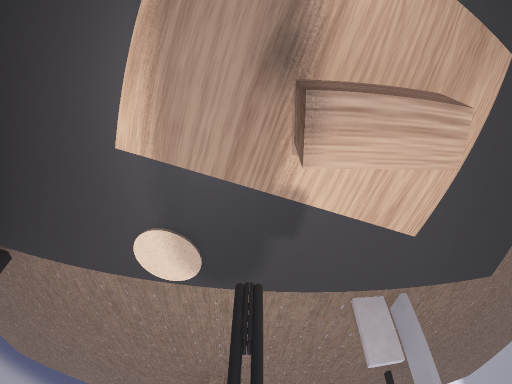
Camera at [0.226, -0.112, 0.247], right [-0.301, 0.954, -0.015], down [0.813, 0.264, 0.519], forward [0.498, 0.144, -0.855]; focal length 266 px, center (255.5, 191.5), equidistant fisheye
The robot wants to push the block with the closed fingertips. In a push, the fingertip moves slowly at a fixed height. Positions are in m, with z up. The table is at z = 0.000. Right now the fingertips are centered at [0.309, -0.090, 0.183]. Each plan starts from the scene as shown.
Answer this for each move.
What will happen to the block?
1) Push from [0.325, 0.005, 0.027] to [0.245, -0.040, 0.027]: It slides, and turns clockwise by about 35° (seen from above).
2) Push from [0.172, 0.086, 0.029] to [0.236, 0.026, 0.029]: It slides, and turns clockwise by about 15° (seen from above).
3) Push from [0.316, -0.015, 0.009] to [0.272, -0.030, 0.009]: It slides, and turns clockwise by about 20° (seen from above).
